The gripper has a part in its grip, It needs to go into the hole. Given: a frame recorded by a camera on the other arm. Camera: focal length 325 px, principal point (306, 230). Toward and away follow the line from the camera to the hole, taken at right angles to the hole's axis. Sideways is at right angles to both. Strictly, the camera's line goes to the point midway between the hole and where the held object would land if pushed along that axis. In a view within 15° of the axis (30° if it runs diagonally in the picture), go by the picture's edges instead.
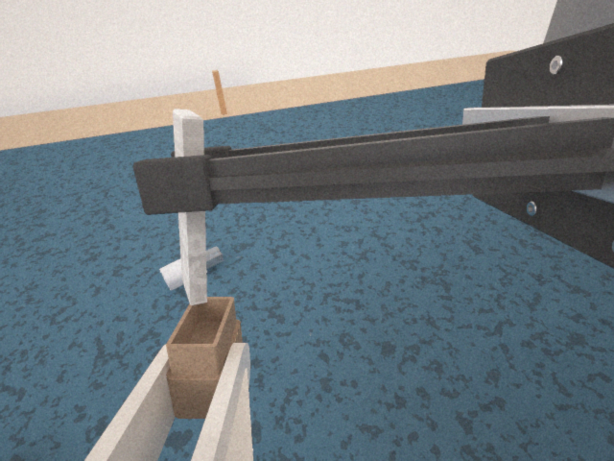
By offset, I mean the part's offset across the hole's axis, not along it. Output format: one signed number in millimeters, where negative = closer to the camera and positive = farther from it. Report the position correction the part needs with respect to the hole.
-6.3
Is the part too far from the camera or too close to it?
Too far from the camera, by 6.3 mm.
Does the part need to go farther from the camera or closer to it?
Closer to the camera, by 6.3 mm.
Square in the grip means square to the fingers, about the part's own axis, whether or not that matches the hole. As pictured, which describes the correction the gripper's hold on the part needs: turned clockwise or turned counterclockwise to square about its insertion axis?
It needs to be turned clockwise.
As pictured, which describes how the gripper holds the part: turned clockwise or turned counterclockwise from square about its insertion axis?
It's held turned counterclockwise from square.
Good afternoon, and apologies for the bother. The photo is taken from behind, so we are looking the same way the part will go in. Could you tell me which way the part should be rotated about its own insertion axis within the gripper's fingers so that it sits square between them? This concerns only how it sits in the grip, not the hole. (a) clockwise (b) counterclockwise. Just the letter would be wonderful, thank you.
a
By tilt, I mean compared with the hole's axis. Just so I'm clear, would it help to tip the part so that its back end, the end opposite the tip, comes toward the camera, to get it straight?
No
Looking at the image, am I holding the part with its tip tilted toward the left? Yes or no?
Yes
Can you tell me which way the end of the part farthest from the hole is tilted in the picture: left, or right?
Right
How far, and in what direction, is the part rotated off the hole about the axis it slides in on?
28 degrees counterclockwise
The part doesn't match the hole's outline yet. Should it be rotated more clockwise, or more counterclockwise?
It should be rotated more clockwise.
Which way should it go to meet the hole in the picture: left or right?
Right
